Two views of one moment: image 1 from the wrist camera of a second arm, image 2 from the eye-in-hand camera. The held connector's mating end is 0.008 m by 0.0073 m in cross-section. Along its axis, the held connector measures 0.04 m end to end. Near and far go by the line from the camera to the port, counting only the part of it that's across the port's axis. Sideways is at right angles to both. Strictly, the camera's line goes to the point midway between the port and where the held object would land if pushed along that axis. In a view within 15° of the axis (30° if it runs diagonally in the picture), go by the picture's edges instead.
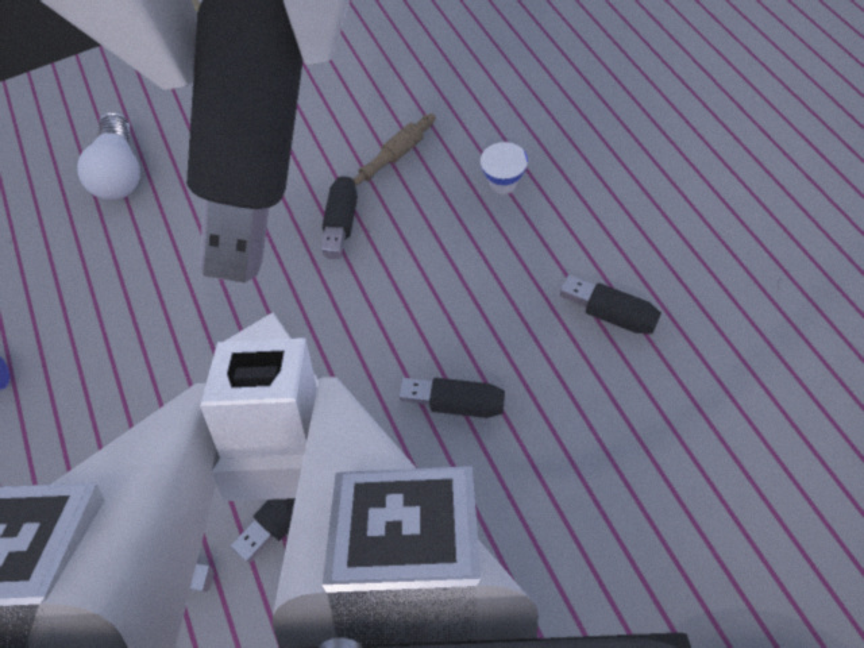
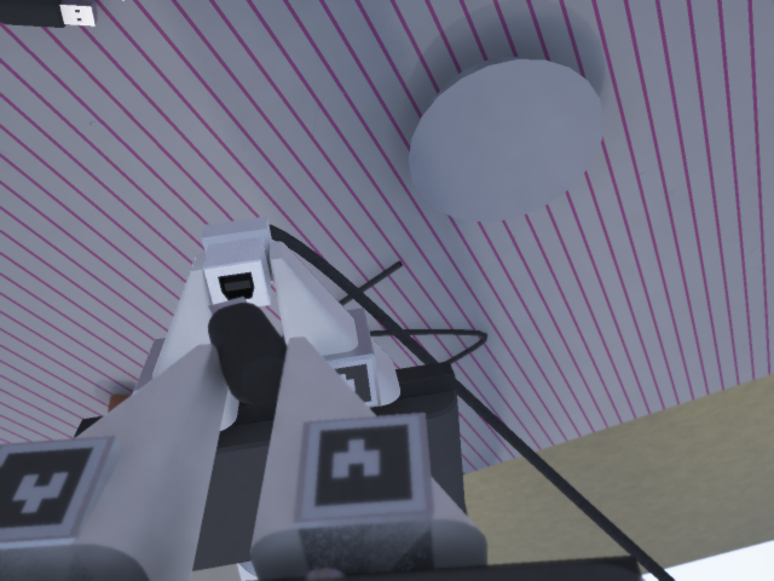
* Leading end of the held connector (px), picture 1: [229, 268]
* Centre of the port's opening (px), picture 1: [254, 368]
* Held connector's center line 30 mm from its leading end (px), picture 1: [251, 49]
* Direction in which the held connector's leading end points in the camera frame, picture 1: [-0.22, 0.85, 0.49]
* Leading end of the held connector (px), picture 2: [229, 315]
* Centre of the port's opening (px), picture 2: [237, 287]
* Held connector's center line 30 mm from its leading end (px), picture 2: [255, 362]
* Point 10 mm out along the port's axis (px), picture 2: [235, 308]
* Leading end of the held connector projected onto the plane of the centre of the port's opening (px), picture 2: [234, 278]
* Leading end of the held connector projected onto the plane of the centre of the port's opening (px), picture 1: [255, 356]

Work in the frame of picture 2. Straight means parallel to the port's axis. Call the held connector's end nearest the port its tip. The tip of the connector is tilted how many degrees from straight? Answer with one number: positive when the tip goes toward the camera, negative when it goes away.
-17°

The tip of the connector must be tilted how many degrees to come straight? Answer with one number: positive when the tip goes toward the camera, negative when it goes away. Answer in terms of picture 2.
+17°

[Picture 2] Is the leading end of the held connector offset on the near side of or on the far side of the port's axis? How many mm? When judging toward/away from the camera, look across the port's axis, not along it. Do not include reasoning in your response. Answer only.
Near side, 2 mm

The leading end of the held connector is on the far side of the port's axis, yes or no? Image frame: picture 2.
No

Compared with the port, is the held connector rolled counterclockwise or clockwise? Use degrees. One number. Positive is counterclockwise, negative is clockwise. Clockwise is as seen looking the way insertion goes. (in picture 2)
0

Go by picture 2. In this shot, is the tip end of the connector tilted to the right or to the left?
It's tilted to the left.

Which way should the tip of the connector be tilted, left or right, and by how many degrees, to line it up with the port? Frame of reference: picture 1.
Right, 19 degrees

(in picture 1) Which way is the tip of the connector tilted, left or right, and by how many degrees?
Left, 19 degrees

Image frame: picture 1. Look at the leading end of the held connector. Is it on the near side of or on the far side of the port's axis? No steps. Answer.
Far side
